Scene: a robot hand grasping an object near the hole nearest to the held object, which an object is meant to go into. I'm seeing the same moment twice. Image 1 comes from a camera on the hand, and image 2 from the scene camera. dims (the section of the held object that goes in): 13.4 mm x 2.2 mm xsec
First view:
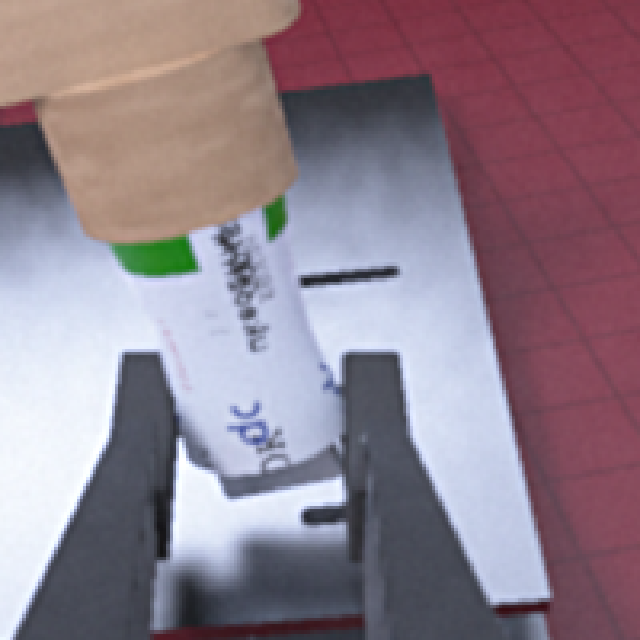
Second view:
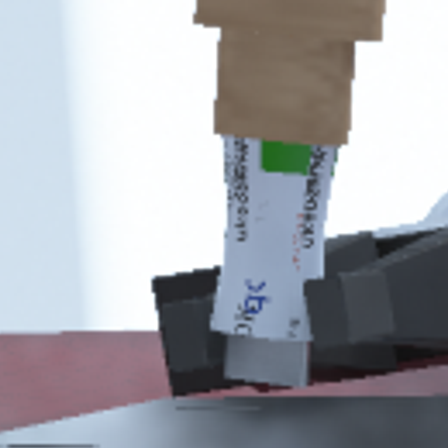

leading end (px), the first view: [284, 483]
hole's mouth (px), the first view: [366, 511]
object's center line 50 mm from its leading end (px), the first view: [141, 56]
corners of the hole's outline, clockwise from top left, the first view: [299, 506], [432, 494], [435, 515], [299, 527]
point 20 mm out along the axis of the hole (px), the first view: [350, 359]
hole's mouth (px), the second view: [219, 407]
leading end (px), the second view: [265, 381]
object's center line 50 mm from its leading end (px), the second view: [287, 38]
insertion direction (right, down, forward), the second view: [0.04, 0.99, 0.16]
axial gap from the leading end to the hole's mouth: 3.9 mm
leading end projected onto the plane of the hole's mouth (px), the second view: [267, 407]
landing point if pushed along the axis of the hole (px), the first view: [288, 510]
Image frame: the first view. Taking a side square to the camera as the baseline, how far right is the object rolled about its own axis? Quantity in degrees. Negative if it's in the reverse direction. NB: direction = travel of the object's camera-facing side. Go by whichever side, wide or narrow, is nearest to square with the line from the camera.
-11
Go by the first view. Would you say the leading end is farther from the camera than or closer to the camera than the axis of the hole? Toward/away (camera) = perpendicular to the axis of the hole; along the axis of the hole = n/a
farther
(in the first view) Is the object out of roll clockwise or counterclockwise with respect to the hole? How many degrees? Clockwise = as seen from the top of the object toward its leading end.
0°
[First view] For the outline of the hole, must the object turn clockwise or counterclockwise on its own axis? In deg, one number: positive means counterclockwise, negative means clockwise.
0
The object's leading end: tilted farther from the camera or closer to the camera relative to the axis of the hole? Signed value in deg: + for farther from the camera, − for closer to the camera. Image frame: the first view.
0
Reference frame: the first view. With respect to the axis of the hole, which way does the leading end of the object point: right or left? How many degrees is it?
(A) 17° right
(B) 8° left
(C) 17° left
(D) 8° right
D
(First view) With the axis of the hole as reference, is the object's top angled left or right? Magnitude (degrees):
left, 8°
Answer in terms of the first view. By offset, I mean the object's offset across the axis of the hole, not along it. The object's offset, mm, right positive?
-8.4 mm
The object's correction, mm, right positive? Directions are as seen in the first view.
8.4 mm
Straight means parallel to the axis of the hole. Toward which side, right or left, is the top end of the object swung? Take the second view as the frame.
right
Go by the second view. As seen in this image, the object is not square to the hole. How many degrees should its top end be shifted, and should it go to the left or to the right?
7 degrees, to the left
